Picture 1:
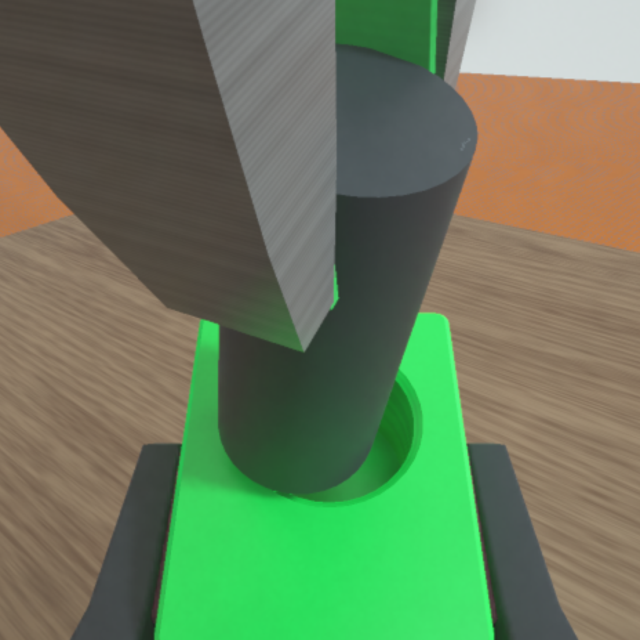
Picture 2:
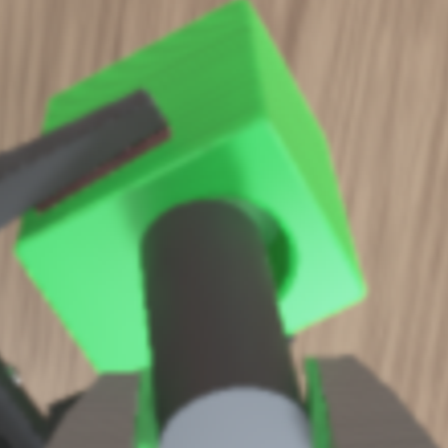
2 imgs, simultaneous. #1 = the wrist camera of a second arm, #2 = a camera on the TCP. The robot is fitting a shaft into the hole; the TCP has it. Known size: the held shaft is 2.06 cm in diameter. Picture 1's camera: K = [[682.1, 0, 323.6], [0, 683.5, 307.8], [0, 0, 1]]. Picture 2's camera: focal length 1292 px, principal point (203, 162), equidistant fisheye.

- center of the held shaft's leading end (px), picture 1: (297, 420)
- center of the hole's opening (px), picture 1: (328, 416)
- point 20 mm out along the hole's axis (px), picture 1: (329, 326)
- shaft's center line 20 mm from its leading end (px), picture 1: (313, 325)
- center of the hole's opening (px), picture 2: (222, 262)
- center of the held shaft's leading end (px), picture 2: (201, 252)
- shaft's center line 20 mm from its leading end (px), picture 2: (214, 326)
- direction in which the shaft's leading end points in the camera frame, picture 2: [-0.10, -0.49, 0.86]
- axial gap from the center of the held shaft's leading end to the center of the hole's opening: 1.9 mm
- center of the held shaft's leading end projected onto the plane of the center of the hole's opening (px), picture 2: (201, 247)
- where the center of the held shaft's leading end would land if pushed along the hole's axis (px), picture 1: (297, 427)

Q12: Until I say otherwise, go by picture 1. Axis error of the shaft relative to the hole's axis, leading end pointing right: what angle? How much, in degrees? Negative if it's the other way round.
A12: -7

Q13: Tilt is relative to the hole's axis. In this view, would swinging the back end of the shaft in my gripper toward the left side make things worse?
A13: No

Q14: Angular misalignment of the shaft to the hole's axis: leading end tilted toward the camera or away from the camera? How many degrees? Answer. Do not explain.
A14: toward, 1°

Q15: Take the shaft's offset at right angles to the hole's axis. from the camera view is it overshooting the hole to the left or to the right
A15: to the left

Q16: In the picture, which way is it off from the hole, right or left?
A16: left

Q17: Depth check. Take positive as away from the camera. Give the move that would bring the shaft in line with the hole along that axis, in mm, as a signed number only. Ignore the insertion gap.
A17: +1.5

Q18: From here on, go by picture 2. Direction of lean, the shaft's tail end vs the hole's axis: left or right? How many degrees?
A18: right, 4°

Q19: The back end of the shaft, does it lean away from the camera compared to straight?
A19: Yes

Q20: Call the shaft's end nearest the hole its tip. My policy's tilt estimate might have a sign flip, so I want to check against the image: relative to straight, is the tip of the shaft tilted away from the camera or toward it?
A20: The tip is tilted toward the camera.
